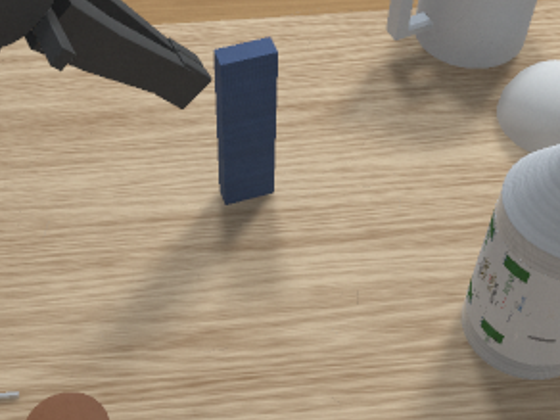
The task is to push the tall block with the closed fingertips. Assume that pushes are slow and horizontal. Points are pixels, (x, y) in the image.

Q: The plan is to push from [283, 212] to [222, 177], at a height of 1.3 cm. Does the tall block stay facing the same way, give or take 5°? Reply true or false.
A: false
